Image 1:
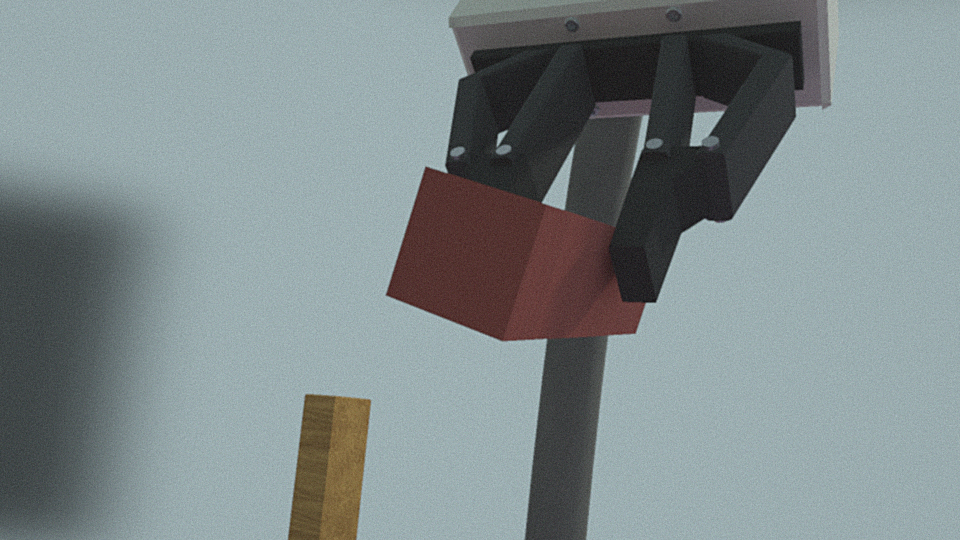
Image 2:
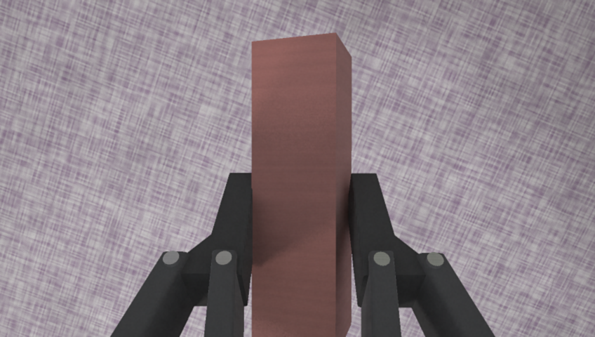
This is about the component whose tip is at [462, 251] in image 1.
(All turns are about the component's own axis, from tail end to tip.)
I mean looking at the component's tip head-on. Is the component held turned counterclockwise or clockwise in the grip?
Clockwise
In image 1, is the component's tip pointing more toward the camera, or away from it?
Toward
